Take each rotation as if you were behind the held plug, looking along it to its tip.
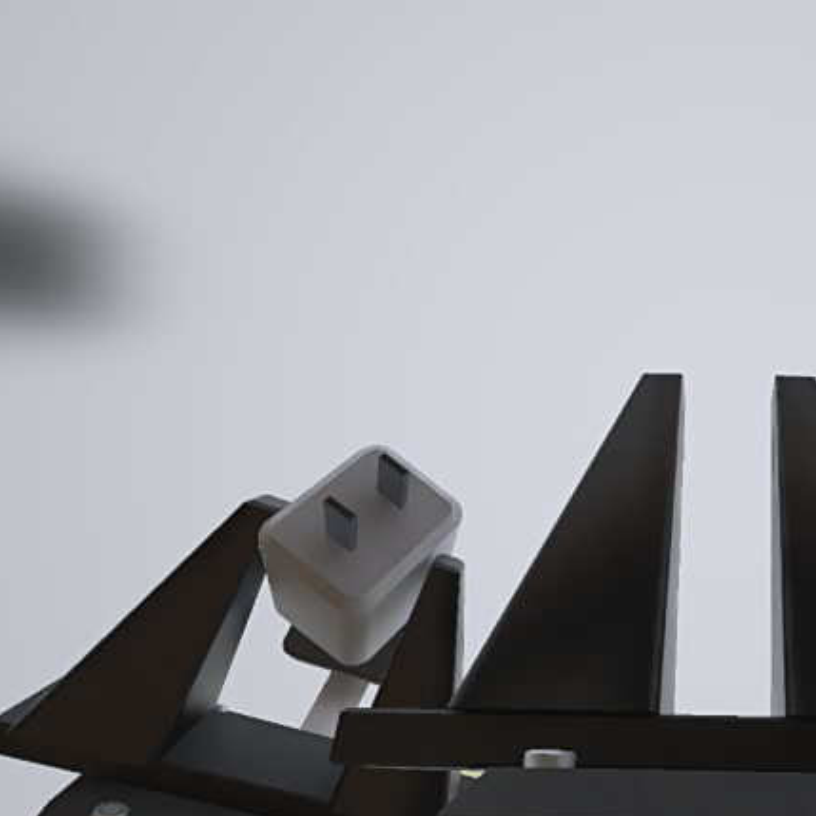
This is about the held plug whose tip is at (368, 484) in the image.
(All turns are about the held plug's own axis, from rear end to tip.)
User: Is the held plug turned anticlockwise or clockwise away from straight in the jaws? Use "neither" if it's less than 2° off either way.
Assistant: Anticlockwise
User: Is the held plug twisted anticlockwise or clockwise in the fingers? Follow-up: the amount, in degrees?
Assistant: 21.0° anticlockwise
